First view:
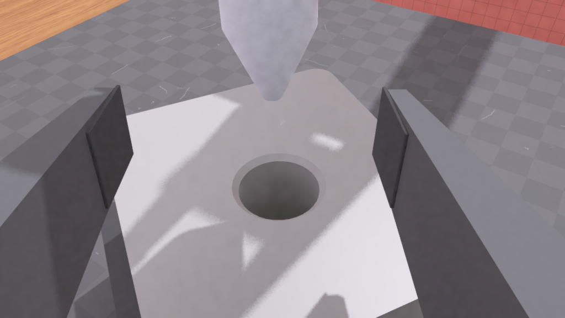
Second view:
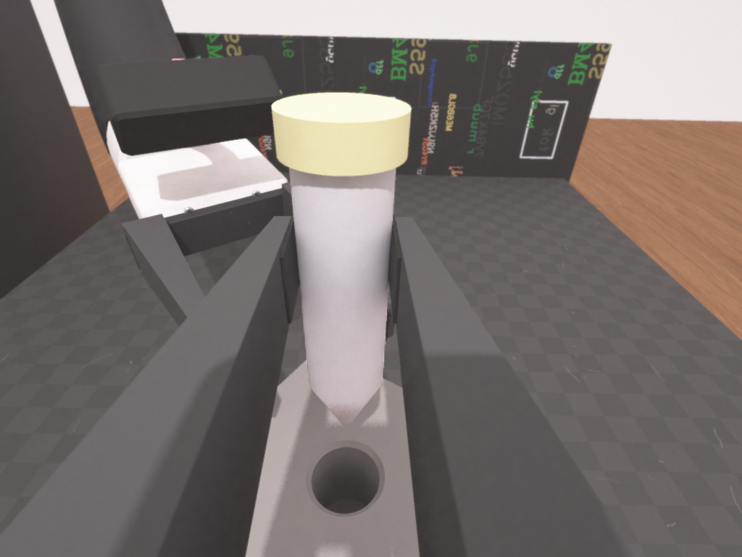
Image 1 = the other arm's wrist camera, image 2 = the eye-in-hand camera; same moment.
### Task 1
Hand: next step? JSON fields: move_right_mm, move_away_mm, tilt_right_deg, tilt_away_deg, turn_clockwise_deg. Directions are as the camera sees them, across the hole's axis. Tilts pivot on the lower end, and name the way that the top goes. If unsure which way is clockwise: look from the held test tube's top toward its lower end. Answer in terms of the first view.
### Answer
{"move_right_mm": 1.0, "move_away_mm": 0.2, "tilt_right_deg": 0, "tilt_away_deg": 0, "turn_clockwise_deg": 0}
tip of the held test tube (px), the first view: [272, 94]
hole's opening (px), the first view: [278, 184]
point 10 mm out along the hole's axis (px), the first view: [278, 162]
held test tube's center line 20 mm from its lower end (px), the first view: [269, 26]
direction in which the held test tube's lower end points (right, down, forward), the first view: [0.02, 0.74, 0.67]
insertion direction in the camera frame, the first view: [0.01, 0.74, 0.68]
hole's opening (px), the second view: [345, 475]
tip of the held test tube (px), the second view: [346, 416]
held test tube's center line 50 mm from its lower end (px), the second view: [344, 299]
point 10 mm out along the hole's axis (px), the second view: [345, 460]
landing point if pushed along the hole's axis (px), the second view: [347, 473]
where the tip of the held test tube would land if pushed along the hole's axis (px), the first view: [275, 185]
